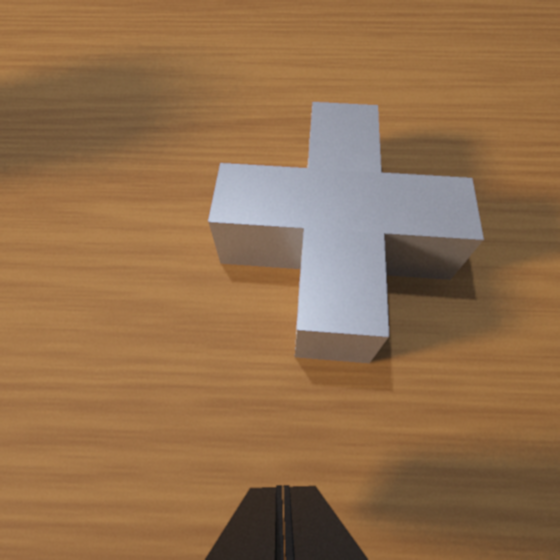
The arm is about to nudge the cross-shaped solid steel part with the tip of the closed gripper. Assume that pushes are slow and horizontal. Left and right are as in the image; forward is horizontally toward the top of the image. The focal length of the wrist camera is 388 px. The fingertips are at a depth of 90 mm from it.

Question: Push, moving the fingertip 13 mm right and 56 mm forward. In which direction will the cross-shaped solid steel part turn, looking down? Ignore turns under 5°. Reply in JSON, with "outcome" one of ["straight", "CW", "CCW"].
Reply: {"outcome": "straight"}

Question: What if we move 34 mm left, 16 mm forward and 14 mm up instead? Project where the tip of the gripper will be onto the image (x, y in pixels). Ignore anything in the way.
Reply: [128, 432]

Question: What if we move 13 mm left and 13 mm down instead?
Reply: [234, 510]

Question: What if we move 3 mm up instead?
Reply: [283, 515]
